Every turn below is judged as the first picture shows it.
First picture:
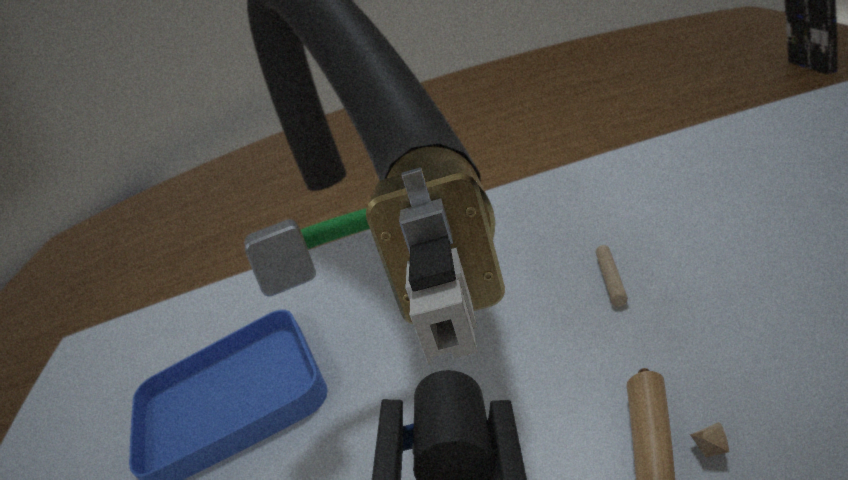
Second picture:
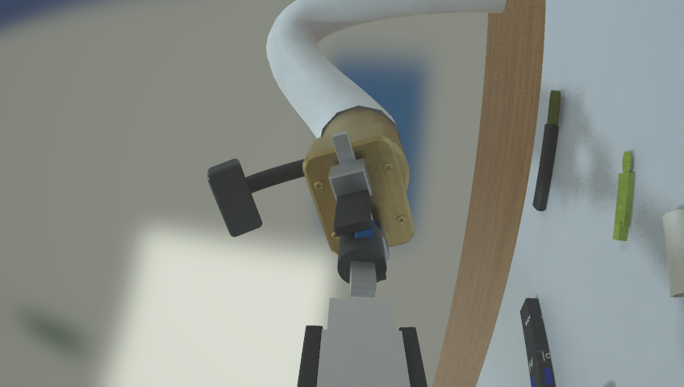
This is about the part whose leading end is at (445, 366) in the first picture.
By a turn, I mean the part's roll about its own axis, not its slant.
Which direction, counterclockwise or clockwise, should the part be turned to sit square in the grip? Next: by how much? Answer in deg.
21 degrees clockwise
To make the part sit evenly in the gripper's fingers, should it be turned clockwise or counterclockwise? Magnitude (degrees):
21 degrees clockwise
